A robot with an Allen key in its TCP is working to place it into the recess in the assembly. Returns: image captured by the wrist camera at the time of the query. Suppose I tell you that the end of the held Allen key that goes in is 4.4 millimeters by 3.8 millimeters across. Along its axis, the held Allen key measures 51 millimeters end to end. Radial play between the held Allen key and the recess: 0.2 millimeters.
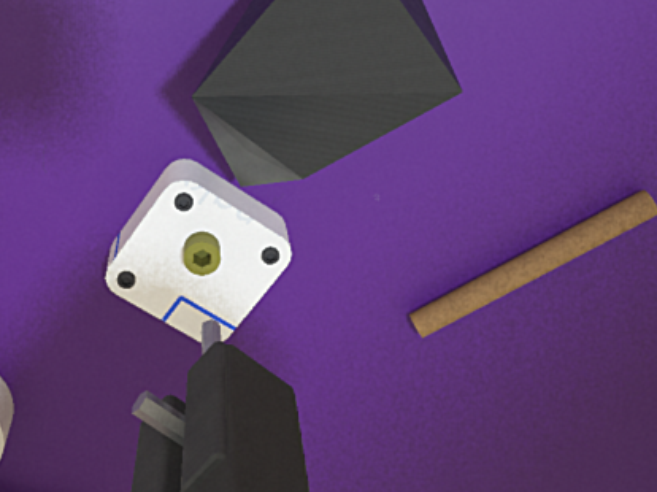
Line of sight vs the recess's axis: 28 degrees

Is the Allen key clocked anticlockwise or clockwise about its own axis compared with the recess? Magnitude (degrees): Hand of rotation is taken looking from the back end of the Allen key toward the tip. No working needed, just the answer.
4 degrees clockwise
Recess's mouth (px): x=202, y=259
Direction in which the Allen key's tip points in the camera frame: [-0.04, -0.36, 0.93]

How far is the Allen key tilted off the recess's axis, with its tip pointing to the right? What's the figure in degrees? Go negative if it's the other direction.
-1
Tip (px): x=210, y=327

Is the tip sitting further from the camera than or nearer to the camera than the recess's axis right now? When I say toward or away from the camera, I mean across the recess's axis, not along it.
Further

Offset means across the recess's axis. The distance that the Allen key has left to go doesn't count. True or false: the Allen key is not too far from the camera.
False
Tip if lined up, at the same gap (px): x=203, y=323
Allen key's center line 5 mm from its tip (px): x=211, y=337
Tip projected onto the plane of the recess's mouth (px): x=208, y=262
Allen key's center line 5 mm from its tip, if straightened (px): x=210, y=339
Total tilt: 6 degrees
